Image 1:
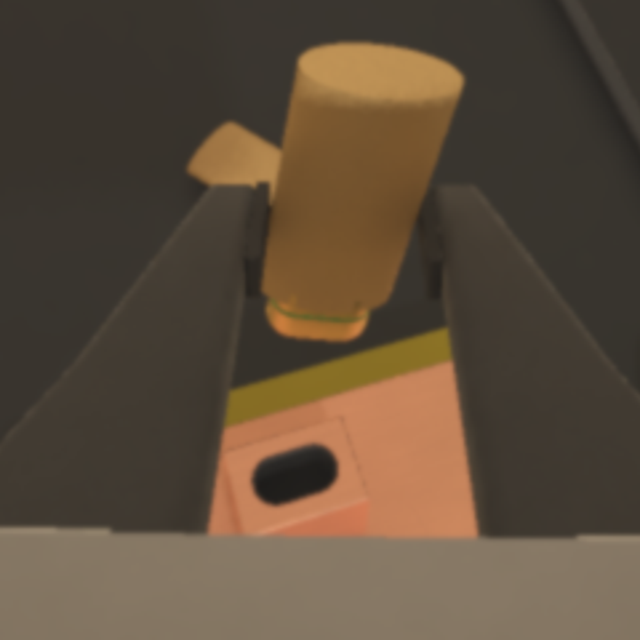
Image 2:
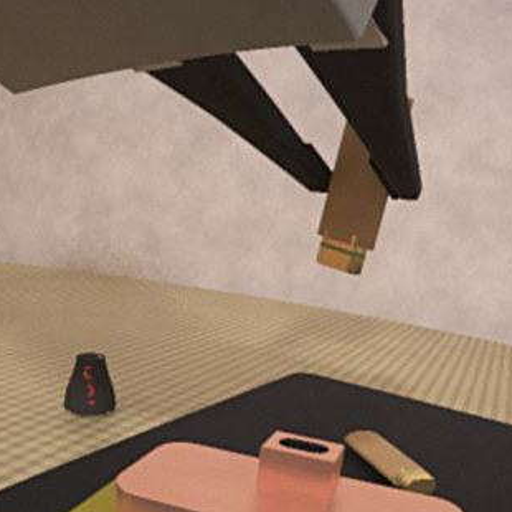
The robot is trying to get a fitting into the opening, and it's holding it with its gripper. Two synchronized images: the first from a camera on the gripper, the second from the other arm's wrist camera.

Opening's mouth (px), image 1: (295,474)
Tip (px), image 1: (315,316)
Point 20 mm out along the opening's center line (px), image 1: (295,430)
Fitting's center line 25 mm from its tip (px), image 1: (340,224)
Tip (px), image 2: (337,268)
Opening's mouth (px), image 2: (303,445)
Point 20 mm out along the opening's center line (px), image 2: (311,389)
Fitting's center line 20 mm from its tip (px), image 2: (354,207)
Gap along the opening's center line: 6.04 cm
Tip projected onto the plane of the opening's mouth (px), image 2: (312,447)
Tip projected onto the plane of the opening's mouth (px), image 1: (311,470)
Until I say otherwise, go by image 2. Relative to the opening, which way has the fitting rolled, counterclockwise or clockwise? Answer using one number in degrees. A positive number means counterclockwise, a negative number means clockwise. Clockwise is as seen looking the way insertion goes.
-19
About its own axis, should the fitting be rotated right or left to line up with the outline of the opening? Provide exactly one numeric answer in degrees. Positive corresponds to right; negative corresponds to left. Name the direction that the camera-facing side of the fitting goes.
19
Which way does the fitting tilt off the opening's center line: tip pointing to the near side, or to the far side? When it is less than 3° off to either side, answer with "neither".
neither
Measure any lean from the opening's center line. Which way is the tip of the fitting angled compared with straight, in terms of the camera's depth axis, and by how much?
Away from the camera, 2°
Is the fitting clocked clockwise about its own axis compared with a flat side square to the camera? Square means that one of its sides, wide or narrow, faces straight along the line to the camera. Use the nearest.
Yes
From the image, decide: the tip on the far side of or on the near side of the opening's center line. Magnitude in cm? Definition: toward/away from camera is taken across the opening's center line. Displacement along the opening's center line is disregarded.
0.09 cm to the near side
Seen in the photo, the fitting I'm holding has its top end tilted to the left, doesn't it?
No
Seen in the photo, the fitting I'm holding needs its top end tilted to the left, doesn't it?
Yes
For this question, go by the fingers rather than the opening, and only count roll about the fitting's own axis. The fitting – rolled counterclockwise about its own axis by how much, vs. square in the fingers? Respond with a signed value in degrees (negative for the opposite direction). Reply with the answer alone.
0
